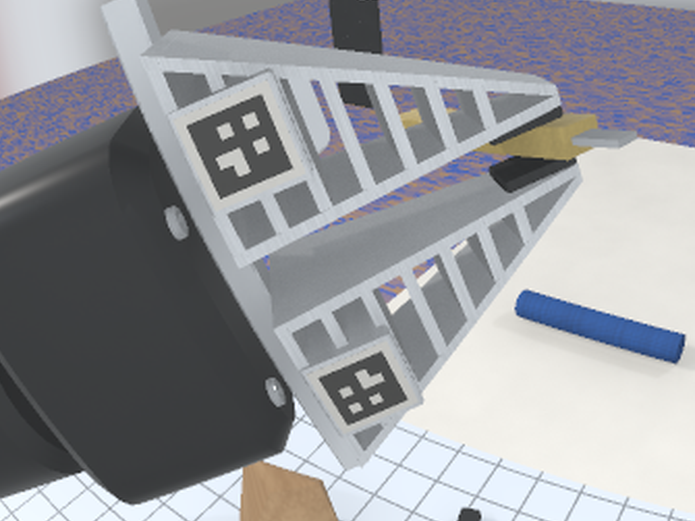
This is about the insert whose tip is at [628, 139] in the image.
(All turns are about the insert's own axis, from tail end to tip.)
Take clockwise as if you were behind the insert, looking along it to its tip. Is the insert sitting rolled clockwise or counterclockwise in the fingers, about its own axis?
counterclockwise
